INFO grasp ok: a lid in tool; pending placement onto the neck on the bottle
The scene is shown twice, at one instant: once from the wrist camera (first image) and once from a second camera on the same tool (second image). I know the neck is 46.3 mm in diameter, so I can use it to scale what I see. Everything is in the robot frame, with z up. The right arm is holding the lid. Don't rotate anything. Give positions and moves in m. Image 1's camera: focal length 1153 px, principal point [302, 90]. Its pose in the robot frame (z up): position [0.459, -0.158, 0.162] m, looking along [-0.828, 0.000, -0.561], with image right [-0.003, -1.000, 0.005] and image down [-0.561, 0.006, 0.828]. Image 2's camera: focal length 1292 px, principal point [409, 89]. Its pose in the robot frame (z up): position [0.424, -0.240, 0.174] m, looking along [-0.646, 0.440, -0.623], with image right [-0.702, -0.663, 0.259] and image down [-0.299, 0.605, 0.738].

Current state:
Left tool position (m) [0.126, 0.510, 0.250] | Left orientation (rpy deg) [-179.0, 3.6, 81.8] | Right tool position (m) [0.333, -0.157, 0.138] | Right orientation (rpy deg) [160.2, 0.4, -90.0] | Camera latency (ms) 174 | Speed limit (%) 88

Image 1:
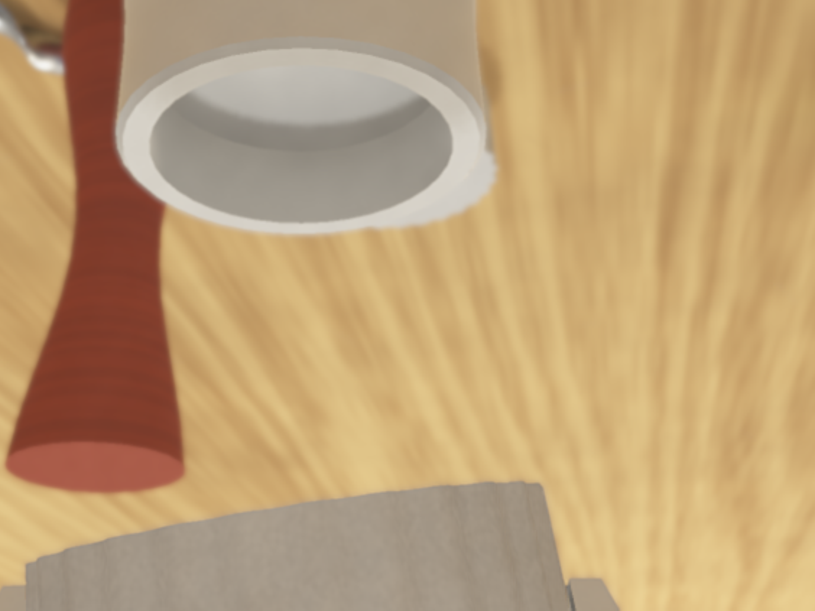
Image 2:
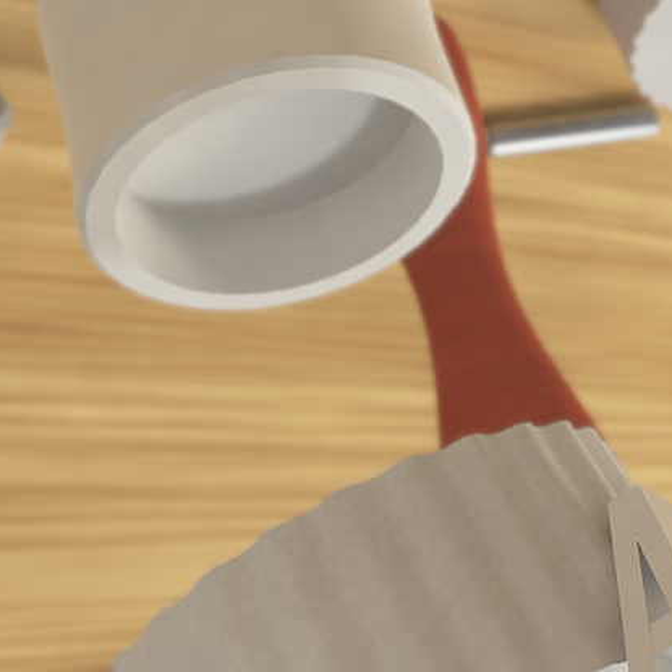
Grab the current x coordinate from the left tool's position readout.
0.126

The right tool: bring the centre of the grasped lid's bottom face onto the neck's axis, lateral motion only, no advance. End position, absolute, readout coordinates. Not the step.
[0.332, -0.159, 0.138]
